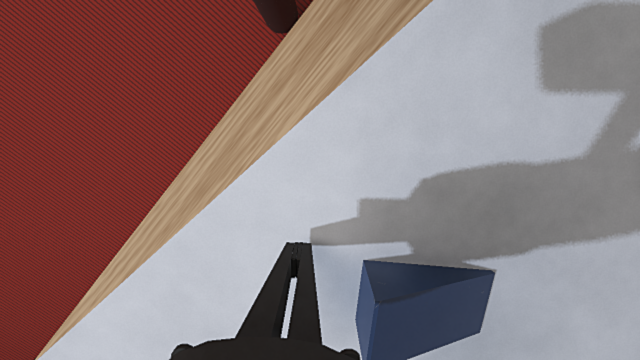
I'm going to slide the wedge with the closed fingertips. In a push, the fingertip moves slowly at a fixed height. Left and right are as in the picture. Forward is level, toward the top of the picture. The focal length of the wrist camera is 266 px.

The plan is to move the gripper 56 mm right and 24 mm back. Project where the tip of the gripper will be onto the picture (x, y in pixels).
[403, 291]

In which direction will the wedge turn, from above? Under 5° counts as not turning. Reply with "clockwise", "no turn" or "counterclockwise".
clockwise

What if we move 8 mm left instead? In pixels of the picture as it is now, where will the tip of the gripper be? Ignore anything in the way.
[283, 250]

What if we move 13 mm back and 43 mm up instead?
[290, 336]

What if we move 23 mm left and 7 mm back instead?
[256, 262]
